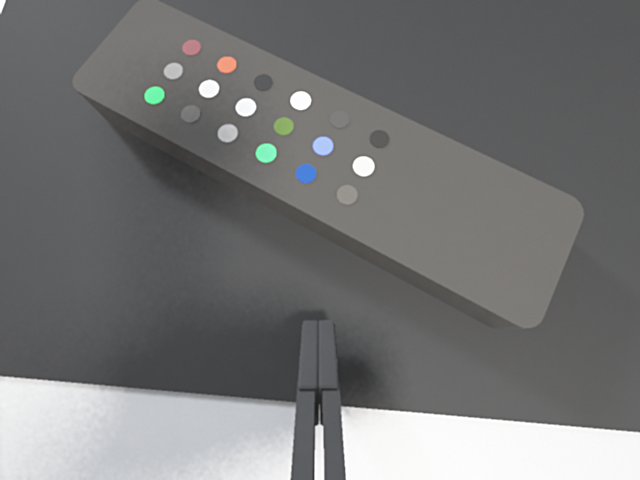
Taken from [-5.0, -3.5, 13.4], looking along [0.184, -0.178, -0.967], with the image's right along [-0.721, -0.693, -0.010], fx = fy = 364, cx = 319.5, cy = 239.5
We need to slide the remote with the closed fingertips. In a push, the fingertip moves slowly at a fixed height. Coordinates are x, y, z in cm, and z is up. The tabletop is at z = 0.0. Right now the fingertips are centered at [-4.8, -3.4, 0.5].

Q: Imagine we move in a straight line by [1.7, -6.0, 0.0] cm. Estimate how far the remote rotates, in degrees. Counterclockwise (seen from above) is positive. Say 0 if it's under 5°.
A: 20

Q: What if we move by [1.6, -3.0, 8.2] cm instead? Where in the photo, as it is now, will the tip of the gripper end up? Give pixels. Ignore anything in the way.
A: [374, 109]

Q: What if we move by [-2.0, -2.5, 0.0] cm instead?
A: [409, 323]
